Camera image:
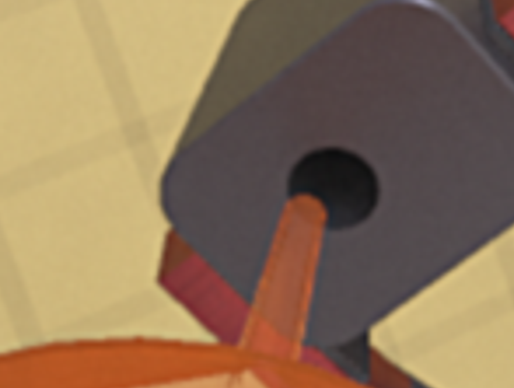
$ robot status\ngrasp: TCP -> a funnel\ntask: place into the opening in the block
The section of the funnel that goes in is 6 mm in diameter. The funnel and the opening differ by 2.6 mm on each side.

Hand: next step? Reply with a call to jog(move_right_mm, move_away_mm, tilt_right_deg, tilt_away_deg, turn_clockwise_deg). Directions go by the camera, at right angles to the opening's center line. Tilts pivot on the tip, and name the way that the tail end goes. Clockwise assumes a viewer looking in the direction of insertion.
jog(2.6, -0.7, 0, 0, 0)
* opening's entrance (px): (333, 189)
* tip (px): (304, 214)
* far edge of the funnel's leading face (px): (300, 231)
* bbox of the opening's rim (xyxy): [286, 147, 380, 230]
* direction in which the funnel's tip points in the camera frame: [0.04, -0.33, 0.94]
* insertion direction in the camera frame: [0.04, -0.33, 0.94]
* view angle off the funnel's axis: 31°
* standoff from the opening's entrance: 6 mm
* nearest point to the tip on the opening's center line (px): (327, 214)
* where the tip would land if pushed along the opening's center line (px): (310, 188)
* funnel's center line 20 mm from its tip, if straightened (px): (279, 311)
